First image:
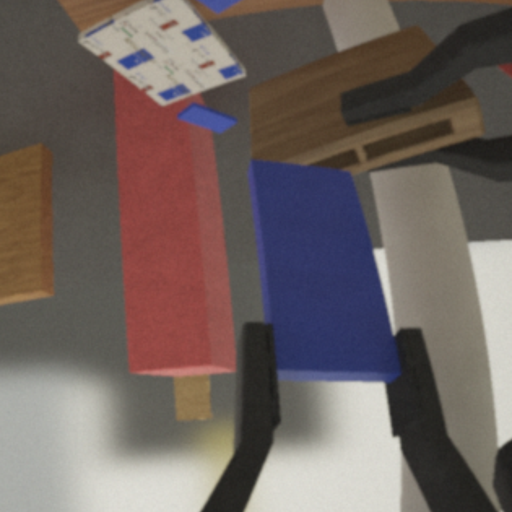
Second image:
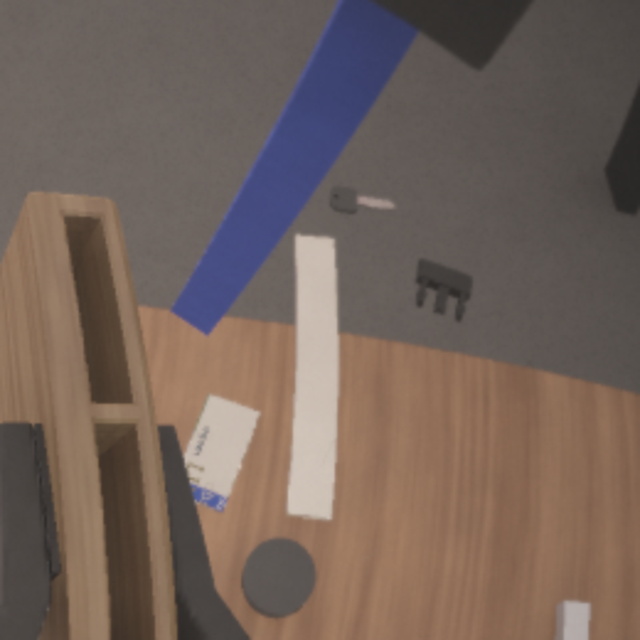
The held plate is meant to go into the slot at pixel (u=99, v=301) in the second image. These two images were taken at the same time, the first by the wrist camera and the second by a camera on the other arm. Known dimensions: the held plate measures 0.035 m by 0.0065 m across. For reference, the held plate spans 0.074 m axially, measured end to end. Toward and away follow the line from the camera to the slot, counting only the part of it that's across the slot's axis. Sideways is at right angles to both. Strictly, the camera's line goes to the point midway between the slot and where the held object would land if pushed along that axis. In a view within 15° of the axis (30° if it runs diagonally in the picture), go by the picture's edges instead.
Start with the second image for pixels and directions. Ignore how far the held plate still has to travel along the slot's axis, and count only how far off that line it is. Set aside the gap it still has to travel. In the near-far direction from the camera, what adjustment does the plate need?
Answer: Move it nearer the camera.

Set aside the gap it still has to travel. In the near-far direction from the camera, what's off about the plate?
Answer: It's too far from the camera.

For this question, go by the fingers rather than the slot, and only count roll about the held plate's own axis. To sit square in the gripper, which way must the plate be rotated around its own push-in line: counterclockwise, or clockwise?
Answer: It must be rotated counterclockwise, by 2 degrees.

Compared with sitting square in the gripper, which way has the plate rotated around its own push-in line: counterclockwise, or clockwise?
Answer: It has rotated clockwise, by 2 degrees.

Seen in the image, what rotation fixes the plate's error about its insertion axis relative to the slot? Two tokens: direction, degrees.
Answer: anticlockwise 38

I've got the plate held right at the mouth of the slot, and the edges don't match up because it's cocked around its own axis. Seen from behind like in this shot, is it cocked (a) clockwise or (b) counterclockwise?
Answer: a

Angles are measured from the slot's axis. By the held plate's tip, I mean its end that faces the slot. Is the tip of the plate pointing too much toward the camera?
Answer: No

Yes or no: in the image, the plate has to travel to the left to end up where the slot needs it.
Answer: Yes

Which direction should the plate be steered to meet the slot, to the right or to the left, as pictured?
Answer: It should be steered to the left.

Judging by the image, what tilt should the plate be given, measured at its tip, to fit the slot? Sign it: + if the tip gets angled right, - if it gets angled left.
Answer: -5°

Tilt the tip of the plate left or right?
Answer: Left
